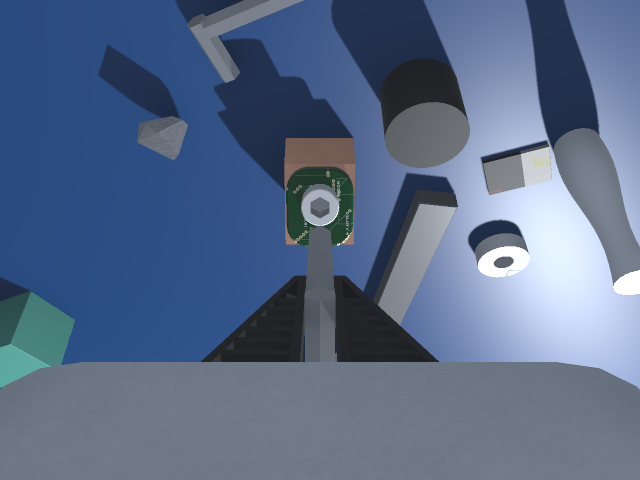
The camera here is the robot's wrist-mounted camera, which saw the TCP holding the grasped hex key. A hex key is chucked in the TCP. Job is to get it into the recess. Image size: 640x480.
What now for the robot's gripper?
It's lined up and straight, so slide it straight in.
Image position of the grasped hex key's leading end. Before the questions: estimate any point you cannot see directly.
(320, 236)
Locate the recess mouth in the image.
(320, 207)
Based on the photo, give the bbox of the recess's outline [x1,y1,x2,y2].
[310, 197, 329, 217]
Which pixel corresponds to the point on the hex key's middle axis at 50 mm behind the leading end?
(320, 288)
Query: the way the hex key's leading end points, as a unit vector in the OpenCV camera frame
[0.00, -0.30, 0.96]
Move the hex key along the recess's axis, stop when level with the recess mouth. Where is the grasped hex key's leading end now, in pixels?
(320, 207)
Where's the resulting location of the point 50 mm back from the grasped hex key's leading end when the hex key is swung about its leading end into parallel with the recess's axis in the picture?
(320, 288)
